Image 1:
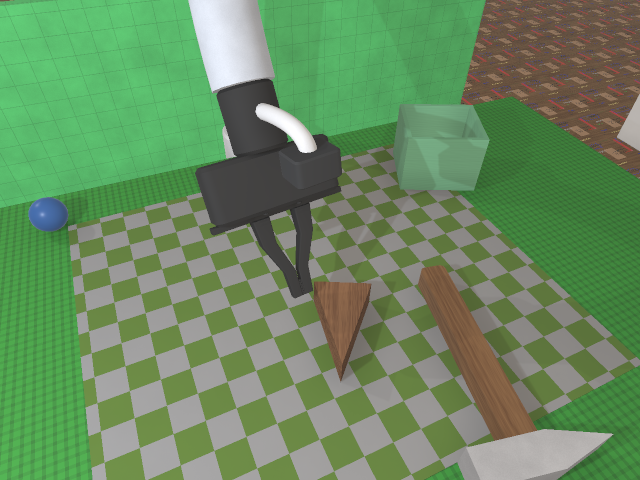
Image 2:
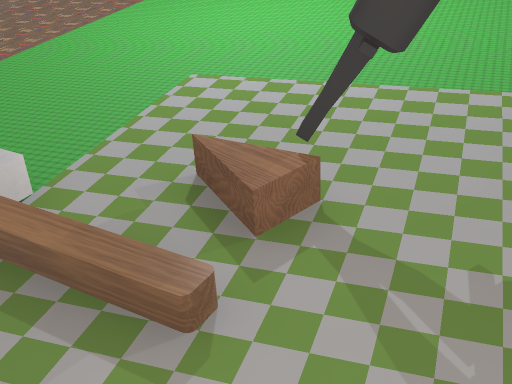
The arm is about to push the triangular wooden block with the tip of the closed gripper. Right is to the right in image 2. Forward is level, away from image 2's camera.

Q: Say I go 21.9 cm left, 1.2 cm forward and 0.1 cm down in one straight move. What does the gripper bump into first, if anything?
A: Nothing
